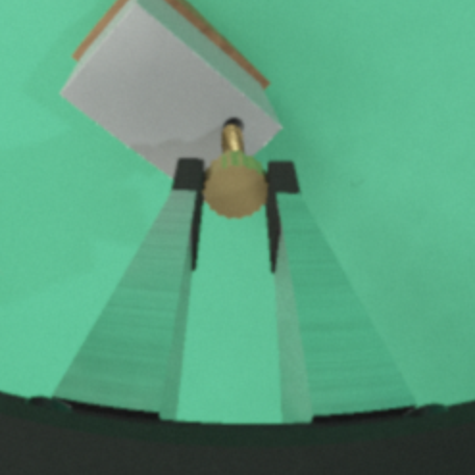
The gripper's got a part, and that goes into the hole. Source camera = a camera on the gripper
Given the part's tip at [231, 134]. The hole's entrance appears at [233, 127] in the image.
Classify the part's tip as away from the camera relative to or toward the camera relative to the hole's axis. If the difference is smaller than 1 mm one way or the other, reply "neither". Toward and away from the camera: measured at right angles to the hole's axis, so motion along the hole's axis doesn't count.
neither

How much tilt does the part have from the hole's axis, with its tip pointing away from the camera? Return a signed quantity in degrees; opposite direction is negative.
+2

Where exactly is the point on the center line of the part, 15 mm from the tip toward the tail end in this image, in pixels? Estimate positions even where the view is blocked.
[233, 162]

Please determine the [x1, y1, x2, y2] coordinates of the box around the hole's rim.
[222, 117, 244, 137]

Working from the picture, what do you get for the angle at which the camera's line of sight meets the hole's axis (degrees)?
27

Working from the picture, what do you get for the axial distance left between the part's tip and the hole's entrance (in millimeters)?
3.1

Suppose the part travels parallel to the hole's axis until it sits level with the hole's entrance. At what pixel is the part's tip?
[230, 129]

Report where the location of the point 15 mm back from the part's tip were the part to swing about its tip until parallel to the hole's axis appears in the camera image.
[239, 162]
